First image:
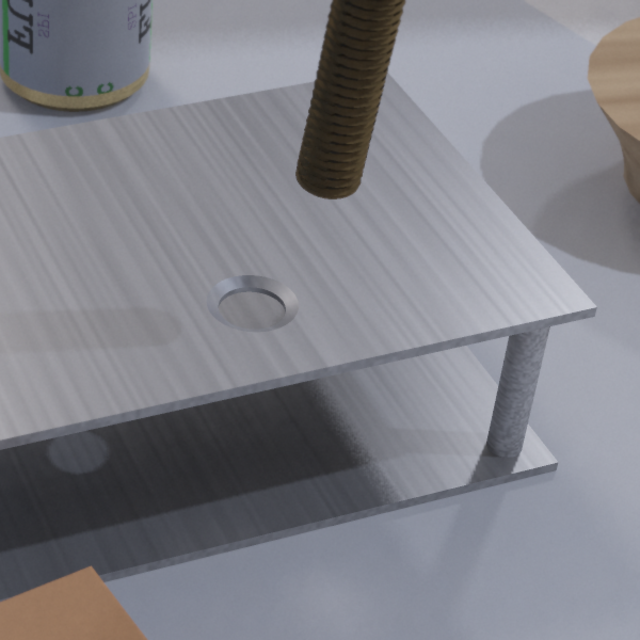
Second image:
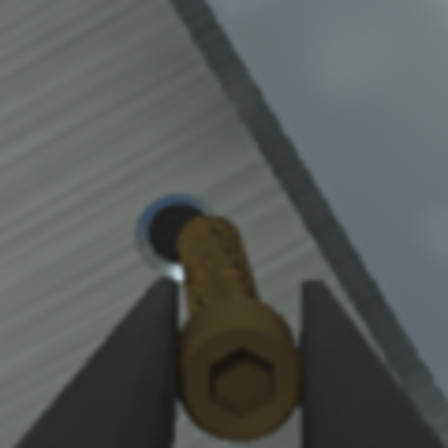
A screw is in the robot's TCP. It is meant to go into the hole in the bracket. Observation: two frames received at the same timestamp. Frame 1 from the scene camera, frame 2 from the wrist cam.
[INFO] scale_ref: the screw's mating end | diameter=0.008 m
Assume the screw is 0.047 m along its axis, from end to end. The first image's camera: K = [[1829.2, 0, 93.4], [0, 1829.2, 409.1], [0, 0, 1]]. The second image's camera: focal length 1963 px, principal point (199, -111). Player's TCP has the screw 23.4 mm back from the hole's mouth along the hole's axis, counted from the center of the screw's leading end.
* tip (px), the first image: (327, 179)
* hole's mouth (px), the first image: (252, 303)
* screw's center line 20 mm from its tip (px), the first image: (359, 40)
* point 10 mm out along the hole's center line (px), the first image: (258, 240)
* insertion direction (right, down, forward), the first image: [-0.01, 0.75, 0.66]
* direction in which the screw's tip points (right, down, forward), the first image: [-0.08, 0.67, 0.73]
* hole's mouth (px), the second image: (180, 236)
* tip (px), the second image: (210, 245)
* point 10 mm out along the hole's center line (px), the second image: (177, 265)
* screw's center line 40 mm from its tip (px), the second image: (235, 359)
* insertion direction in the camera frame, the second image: [0.03, -0.19, 0.98]
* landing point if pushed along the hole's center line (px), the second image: (214, 180)
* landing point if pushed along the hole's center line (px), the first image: (309, 332)
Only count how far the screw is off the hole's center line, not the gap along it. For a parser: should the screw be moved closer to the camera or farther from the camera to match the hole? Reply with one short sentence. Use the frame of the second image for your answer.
It should be moved farther from the camera.
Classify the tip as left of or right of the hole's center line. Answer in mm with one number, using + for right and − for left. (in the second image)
+3.8
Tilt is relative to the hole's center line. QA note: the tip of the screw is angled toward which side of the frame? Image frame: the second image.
Left
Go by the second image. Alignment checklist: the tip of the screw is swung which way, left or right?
left
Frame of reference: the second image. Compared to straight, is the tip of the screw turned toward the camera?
No
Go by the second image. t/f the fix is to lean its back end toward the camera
false
